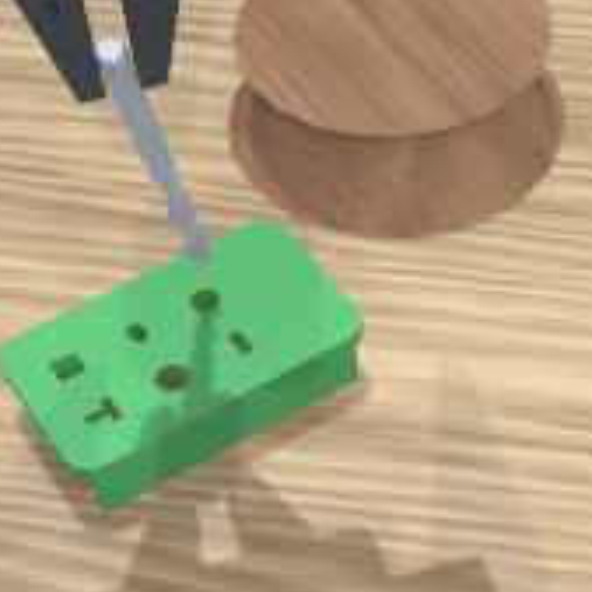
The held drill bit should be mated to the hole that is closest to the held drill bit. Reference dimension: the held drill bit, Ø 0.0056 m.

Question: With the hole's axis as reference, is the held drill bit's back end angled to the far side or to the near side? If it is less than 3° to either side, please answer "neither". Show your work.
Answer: Bottom at (199, 256)
50 mm back along its center line: (136, 112)
If it were straight, that would be at (160, 60)
The difference has a component of 40.1 px to the near side
At about 3.62 px/mm, that's 40.1 / 3.62 = 11.1 mm
Its back end leans asin(11.1 / 50) = 13° that way, so its bottom points to the far side
=> near side

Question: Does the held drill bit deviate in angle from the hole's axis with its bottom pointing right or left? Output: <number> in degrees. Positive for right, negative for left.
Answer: 7

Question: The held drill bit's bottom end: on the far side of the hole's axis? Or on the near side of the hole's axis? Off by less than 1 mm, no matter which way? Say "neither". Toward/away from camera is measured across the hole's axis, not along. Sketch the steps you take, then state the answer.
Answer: Bottom at (199, 256), hole at (204, 299)
Gap along the axis ≈ 12.7 mm
Pushed straight in, it lands at (208, 298)
Its miss has a component of 0.2 px to the far side
Scale that way ≈ 3.39 px/mm
Offset = 0.2 / 3.39 = 0.1 mm
=> neither

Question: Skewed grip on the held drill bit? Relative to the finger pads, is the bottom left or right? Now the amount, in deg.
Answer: right, 8°

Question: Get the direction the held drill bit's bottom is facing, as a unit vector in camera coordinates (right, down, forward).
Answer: [0.10, 0.34, 0.93]
